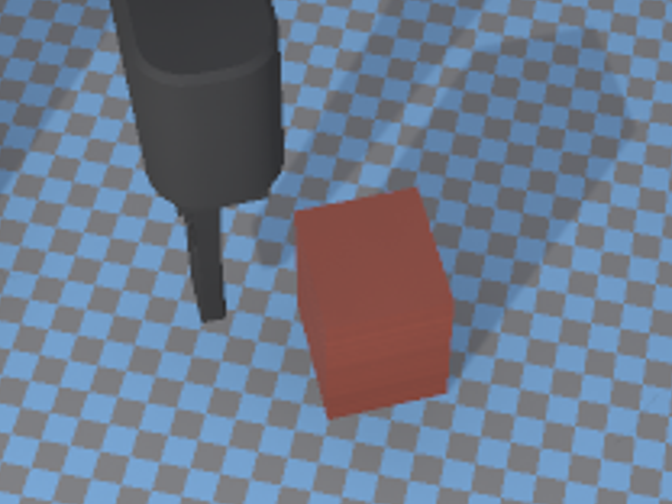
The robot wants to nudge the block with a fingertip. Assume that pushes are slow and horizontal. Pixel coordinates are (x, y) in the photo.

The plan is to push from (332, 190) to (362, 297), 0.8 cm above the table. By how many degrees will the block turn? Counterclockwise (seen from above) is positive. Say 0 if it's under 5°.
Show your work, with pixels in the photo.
In the photo, it goes mostly down.
The center of mass is at (372, 304). Projected to the push's height, it's at (371, 334).
The push's line passes through the center of mass.
Pushing down, through the center of mass, slides it with almost no turn.
Answer: 0
